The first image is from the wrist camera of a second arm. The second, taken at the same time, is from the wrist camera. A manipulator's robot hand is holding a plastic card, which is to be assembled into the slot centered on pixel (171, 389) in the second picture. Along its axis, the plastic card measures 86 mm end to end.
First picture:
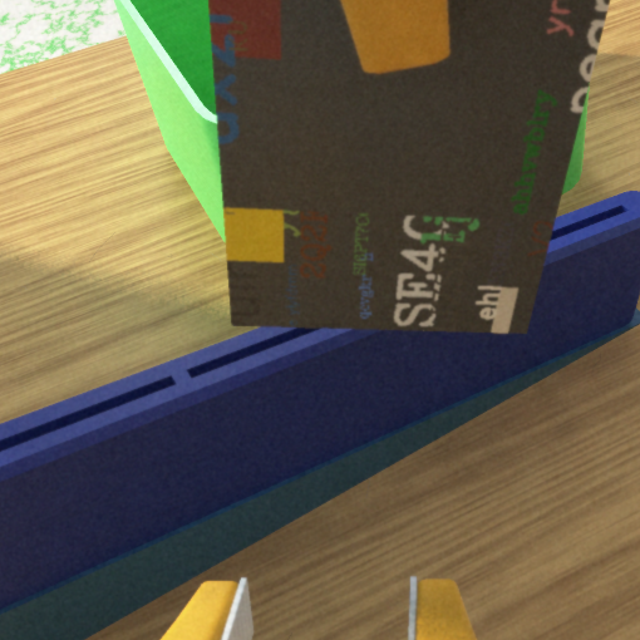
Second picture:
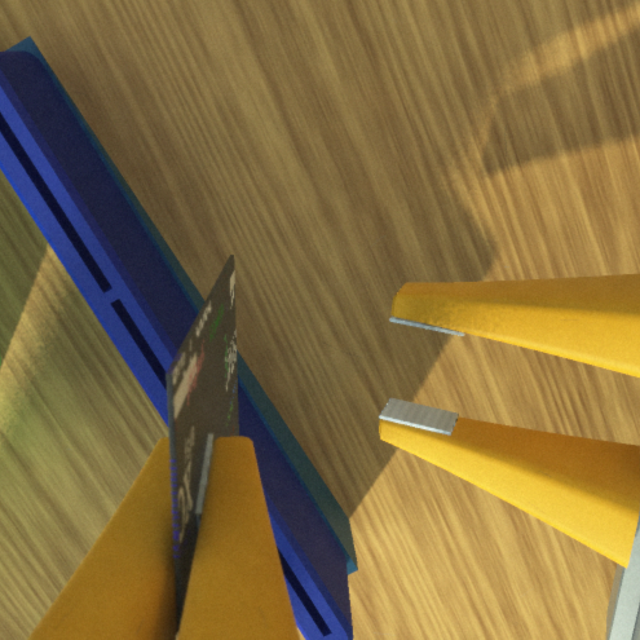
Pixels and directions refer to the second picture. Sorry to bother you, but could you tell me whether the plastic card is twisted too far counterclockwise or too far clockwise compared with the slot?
Clockwise
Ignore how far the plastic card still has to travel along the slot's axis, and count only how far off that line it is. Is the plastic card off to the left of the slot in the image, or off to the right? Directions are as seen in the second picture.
It's off to the right.
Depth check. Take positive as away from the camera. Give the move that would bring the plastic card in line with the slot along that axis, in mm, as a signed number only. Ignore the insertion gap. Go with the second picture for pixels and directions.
+17.9
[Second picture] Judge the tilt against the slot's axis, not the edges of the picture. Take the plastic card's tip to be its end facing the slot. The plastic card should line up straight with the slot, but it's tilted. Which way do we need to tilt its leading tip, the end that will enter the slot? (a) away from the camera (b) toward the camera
b
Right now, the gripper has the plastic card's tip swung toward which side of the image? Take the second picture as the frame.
Right
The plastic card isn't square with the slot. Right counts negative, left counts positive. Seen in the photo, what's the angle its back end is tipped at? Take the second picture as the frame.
2°
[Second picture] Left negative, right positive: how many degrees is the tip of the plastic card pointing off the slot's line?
2°
